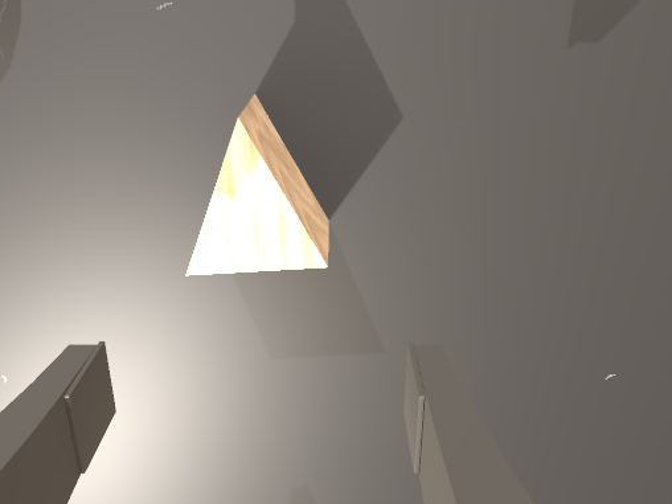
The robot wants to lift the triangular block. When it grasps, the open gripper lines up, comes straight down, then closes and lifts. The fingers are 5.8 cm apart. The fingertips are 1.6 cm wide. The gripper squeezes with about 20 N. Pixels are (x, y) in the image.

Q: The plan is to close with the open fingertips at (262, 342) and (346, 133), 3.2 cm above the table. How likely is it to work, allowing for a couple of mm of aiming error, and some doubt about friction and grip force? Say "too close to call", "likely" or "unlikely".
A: too close to call
